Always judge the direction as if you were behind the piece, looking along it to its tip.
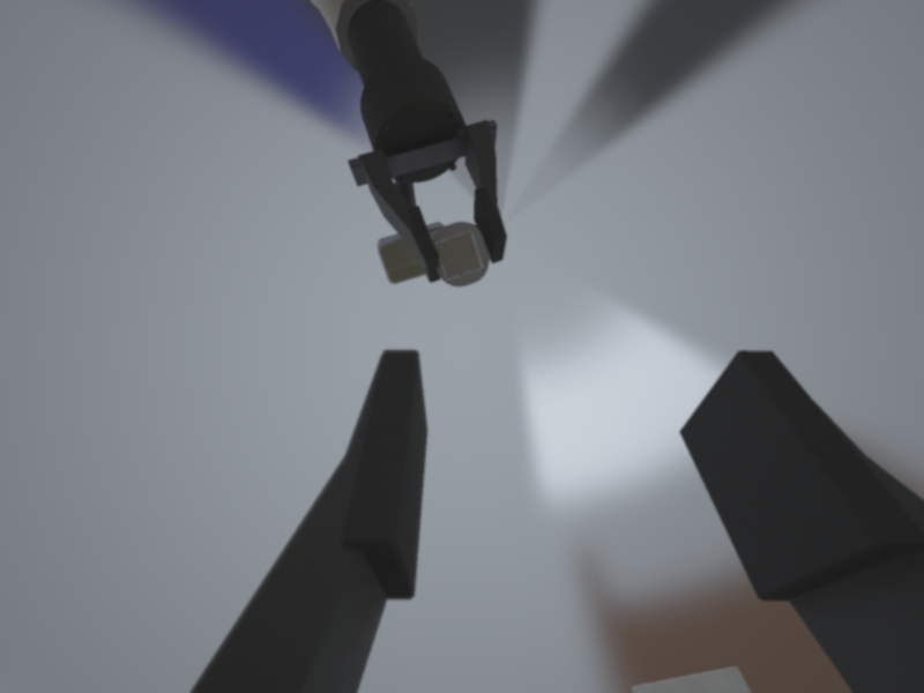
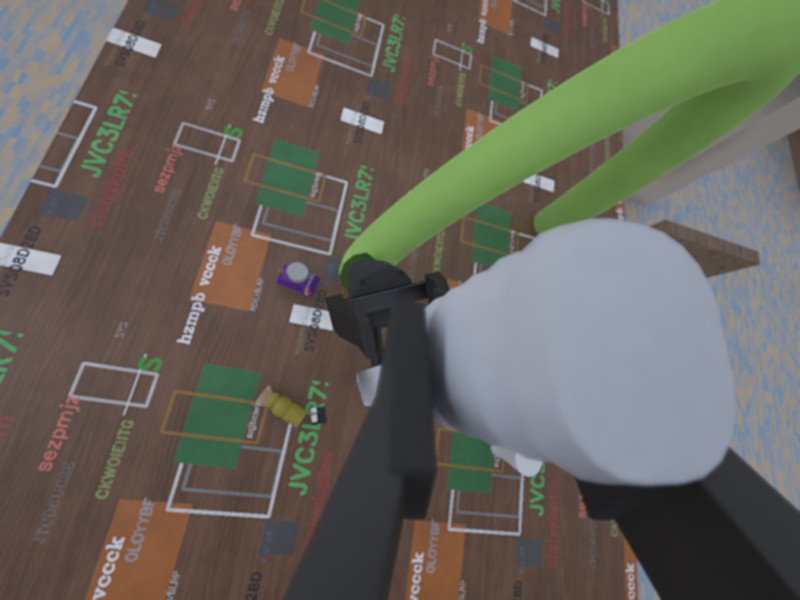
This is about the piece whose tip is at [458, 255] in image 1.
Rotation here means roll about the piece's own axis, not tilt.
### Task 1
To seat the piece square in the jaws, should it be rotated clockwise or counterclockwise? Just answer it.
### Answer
counterclockwise

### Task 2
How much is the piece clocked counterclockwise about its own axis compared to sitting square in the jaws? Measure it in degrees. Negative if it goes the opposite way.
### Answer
-2
